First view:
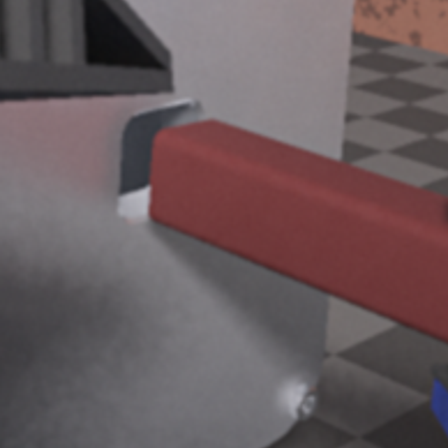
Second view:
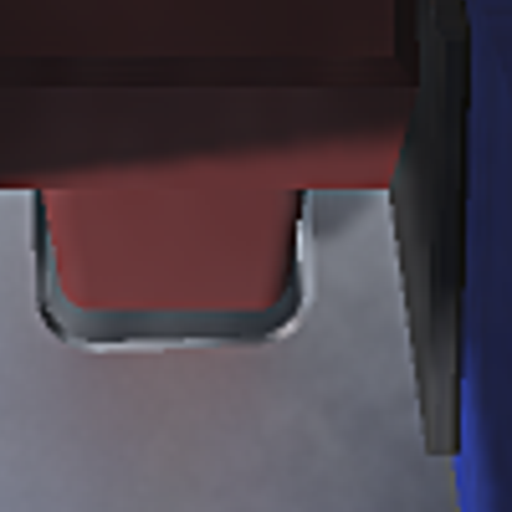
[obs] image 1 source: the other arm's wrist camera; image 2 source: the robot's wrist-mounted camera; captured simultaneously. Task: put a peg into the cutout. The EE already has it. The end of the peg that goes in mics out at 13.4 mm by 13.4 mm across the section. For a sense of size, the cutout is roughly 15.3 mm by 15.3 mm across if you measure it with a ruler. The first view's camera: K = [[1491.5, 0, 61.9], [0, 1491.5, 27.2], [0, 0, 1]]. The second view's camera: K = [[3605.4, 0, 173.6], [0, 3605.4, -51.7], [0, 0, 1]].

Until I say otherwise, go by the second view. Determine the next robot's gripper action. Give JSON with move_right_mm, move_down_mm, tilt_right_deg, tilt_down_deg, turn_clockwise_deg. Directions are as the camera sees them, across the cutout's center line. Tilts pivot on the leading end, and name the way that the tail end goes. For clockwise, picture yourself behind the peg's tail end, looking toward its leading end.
{"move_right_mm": -0.1, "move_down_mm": 0.0, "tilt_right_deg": 0, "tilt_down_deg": 0, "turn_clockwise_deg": -3}

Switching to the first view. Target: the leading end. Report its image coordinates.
(184, 169)

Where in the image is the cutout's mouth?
(162, 161)

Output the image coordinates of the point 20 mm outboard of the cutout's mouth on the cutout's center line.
(271, 201)

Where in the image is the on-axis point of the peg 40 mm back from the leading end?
(427, 260)

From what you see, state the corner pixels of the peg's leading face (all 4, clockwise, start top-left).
(154, 130), (221, 116), (212, 207), (146, 224)

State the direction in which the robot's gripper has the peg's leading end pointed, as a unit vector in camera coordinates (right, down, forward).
[-0.67, -0.20, 0.72]

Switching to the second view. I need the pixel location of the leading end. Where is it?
(174, 196)

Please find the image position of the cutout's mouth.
(172, 210)

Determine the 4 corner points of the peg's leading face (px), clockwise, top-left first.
(60, 84), (288, 84), (289, 310), (58, 310)

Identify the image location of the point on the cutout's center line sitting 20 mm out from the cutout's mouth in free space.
(172, 143)

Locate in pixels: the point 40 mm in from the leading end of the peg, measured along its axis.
(174, 41)

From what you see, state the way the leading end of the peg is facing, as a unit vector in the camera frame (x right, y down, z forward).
[0.00, 0.25, 0.97]

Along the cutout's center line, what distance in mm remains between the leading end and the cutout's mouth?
4.3 mm

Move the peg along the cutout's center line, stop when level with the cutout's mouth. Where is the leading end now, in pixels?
(174, 209)

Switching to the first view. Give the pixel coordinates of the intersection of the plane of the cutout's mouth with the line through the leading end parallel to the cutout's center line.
(162, 161)

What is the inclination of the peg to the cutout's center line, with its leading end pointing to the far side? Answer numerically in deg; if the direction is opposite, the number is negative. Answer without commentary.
0
